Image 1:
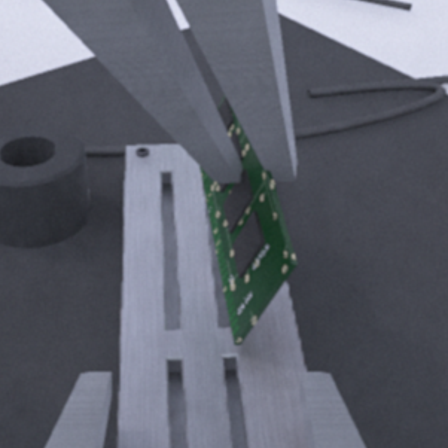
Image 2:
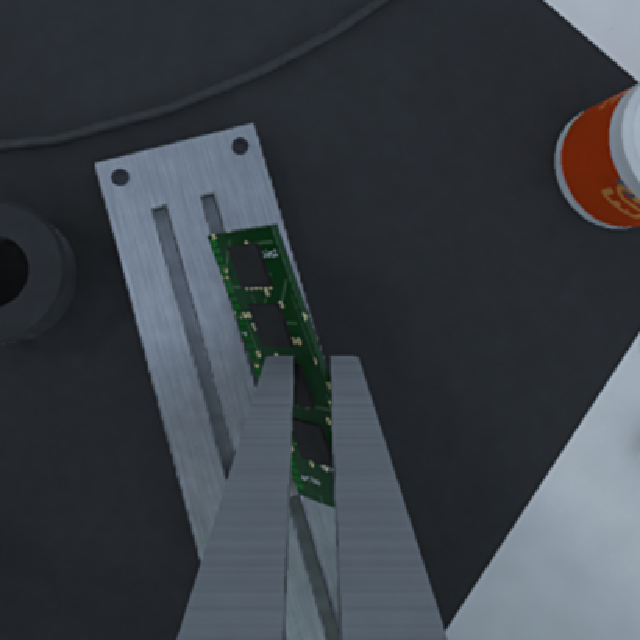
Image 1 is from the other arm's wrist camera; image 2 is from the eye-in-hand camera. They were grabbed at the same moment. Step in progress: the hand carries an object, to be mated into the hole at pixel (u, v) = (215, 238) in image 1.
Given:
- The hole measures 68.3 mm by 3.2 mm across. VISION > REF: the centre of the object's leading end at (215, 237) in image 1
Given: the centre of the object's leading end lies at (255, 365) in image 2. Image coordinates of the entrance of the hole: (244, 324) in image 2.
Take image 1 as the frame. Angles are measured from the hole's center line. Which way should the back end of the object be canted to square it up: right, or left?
It should be canted left.

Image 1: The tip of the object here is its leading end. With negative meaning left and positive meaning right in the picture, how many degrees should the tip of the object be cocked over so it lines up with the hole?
22°

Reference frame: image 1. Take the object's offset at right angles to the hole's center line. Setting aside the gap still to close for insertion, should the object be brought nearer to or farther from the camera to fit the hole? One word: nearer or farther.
farther

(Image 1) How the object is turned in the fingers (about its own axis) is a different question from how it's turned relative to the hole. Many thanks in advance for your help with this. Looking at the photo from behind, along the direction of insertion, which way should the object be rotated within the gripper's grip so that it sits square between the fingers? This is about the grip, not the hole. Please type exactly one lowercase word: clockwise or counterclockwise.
clockwise

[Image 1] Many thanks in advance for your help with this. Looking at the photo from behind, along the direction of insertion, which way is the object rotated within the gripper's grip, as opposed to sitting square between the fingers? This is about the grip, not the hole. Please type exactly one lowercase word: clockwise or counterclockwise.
counterclockwise

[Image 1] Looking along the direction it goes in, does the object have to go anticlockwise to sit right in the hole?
No

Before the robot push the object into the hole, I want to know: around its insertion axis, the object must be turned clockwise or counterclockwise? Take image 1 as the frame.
Clockwise

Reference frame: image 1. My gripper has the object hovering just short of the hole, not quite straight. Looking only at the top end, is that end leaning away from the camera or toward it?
Toward the camera.

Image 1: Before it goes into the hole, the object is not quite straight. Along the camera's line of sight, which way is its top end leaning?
Toward the camera
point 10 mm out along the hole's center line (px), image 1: (215, 208)
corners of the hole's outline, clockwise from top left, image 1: (202, 169), (212, 169), (232, 326), (219, 326)
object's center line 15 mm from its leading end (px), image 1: (238, 198)
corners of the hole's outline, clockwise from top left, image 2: (201, 196), (213, 193), (289, 457), (276, 461)
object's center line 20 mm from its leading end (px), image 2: (300, 371)
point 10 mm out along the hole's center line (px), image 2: (248, 324)
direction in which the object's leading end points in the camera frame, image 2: [-0.55, 0.13, 0.82]
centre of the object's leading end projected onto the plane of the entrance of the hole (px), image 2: (252, 363)
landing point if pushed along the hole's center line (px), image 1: (215, 261)

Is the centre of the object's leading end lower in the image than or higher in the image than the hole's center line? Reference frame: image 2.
lower

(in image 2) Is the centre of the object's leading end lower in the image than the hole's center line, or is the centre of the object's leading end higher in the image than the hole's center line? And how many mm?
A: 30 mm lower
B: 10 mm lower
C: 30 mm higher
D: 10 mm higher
B
